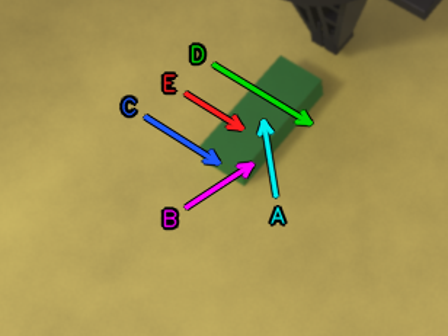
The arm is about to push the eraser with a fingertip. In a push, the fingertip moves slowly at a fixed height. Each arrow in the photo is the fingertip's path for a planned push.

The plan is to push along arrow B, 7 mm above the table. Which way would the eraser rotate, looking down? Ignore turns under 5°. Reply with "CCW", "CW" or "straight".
CCW
